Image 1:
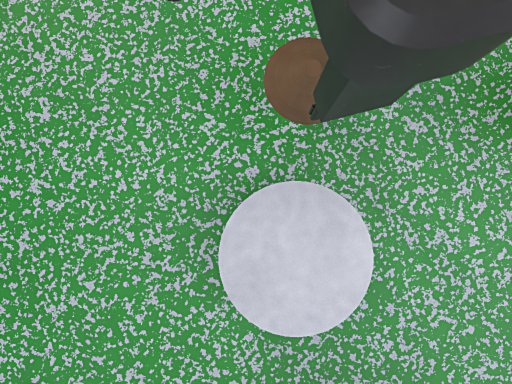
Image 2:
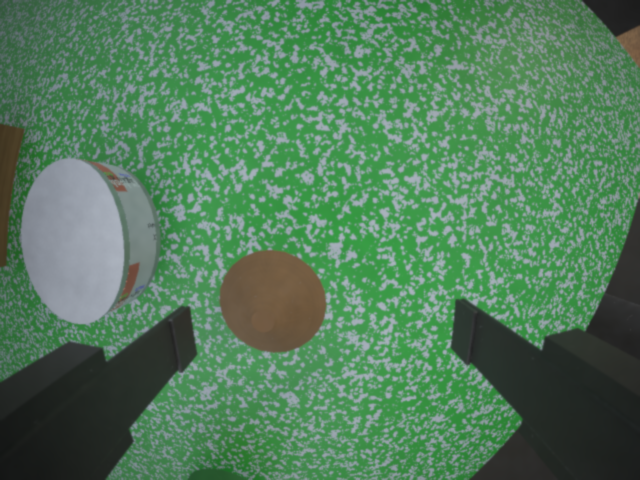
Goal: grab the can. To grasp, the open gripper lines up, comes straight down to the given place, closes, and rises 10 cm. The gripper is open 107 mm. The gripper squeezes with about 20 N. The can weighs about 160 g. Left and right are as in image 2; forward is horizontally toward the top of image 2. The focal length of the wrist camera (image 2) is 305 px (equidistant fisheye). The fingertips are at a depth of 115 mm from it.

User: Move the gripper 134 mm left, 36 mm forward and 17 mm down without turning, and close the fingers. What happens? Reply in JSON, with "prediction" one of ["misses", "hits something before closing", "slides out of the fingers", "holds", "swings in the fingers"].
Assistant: {"prediction": "holds"}

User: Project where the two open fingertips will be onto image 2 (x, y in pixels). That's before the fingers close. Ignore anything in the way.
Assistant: (25, 240) and (152, 234)

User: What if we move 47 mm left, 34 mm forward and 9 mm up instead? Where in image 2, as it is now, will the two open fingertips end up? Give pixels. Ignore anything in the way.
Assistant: (86, 250) and (344, 244)

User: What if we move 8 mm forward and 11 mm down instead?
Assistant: (201, 305) and (445, 299)

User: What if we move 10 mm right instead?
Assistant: (217, 332) and (474, 322)

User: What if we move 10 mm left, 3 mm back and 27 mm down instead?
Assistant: (196, 314) and (411, 311)

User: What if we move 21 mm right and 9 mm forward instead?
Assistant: (240, 312) and (497, 299)
